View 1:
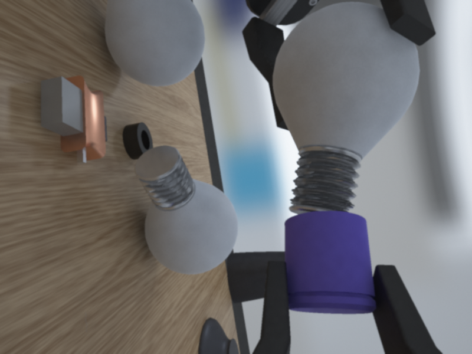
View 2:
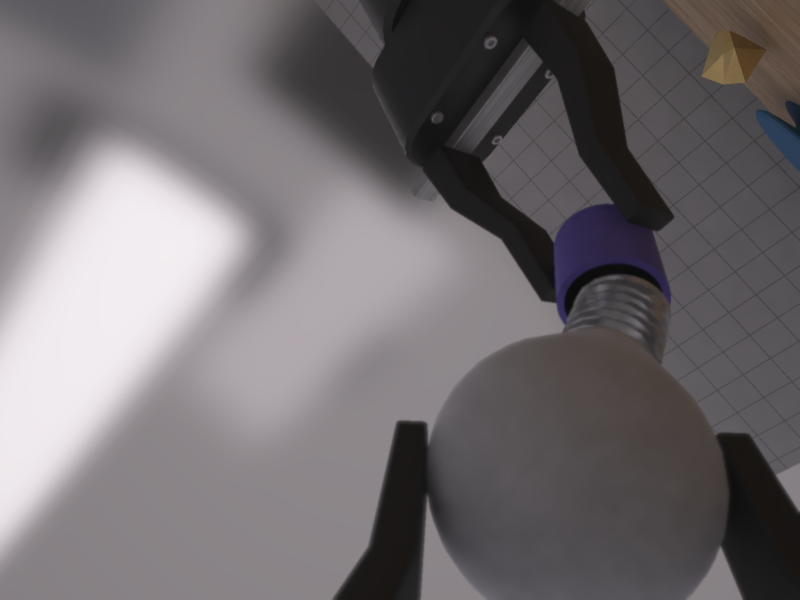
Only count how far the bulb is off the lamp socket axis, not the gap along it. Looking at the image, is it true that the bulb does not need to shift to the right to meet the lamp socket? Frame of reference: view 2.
Yes

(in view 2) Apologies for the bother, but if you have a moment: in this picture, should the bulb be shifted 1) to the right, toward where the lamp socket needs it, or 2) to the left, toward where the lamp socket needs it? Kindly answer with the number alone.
2

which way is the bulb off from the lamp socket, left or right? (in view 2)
right

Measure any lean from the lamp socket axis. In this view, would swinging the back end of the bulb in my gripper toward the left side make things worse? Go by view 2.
Yes

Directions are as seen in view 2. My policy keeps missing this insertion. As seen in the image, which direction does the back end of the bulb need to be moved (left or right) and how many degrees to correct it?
Right, 16 degrees
